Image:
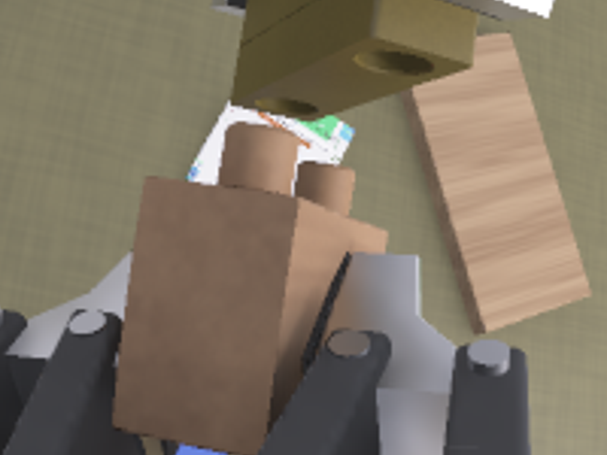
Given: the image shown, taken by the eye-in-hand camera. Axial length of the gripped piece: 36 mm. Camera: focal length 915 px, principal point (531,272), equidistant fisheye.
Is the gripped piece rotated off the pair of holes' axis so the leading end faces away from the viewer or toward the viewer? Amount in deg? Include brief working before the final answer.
If it were straight, the gripped piece would be seen about 79° from end-on
It's seen about 84° from end-on
Its tail end leans 84 - 79 = 5° away from the viewer, so its leading end points toward the viewer
Answer: toward, 5°

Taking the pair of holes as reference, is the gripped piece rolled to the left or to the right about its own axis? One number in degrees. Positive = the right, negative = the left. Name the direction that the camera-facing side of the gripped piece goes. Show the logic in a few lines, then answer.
Across its leading end, its midline runs from (269,145) to (330,153)
Matched to the pair of holes, that would run from (270,143) to (328,155)
So it's rolled about 39° to the left
Answer: -39

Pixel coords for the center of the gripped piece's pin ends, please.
(299,149)

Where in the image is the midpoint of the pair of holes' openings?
(334,87)

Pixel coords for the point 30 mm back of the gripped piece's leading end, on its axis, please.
(266,369)

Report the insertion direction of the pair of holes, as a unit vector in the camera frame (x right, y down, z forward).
[0.09, -0.99, 0.08]

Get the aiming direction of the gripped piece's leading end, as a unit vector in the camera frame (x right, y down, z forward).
[0.15, -0.99, 0.02]

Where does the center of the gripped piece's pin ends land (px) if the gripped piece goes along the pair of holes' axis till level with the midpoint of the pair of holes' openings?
(308,86)
